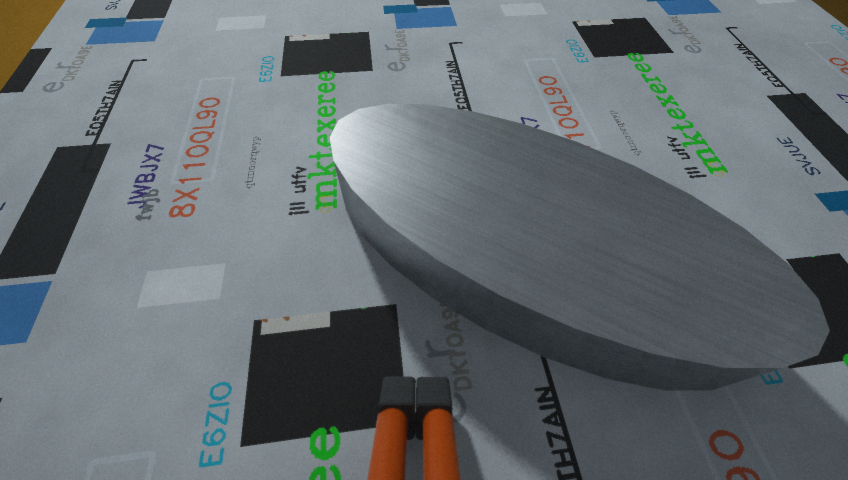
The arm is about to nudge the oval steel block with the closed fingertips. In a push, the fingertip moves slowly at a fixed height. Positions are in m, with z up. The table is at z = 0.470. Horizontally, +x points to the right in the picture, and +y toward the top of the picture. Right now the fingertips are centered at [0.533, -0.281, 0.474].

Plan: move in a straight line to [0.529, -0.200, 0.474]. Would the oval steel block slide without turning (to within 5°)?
No

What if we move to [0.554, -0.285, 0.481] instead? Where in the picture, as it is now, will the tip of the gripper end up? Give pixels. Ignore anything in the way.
[479, 402]
